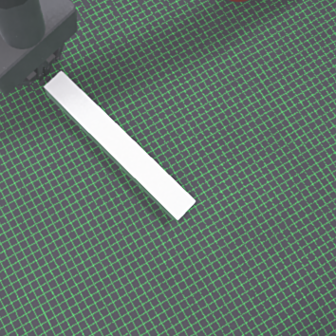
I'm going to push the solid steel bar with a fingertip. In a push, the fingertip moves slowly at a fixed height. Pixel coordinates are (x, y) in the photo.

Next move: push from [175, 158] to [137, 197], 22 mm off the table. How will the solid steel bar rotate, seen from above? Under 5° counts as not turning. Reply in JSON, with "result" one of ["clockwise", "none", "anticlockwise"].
{"result": "clockwise"}
